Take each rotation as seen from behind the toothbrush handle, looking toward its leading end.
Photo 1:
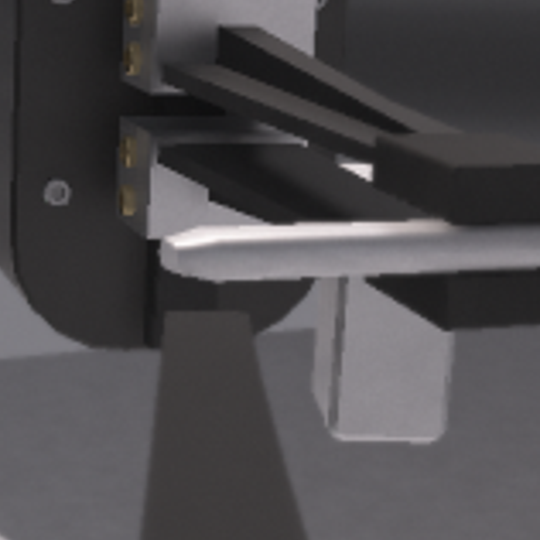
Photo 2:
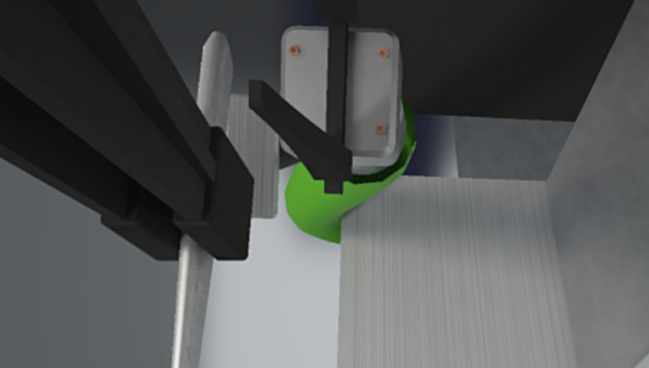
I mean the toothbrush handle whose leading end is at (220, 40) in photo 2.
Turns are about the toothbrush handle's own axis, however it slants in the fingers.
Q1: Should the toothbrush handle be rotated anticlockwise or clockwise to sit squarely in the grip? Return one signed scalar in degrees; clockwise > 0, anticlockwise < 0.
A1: -5
